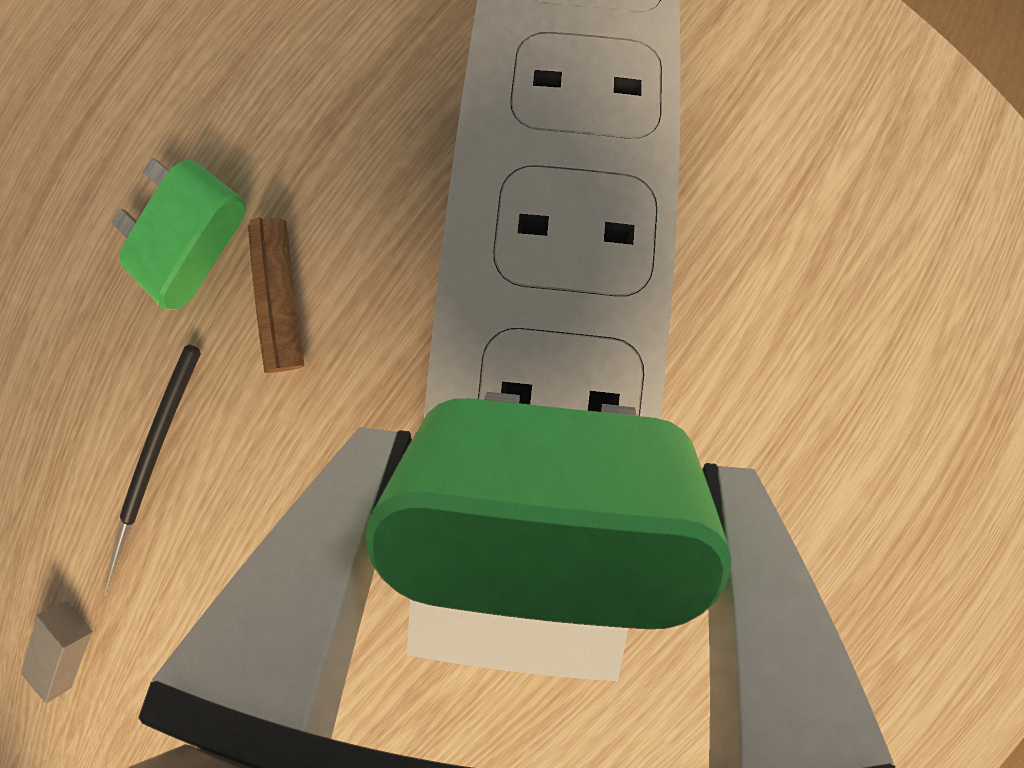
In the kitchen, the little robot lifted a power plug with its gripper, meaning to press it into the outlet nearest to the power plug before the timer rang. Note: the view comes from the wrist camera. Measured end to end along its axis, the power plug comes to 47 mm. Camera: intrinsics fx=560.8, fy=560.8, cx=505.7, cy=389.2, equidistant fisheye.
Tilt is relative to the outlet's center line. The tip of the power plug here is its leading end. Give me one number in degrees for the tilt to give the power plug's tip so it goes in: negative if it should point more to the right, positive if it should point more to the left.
+2°

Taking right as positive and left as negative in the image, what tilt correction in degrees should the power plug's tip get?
-2°

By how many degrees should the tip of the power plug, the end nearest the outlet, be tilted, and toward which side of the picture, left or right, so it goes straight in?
2° to the left

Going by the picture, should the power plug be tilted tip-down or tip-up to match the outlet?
tip-down

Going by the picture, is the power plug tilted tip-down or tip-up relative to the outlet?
tip-up
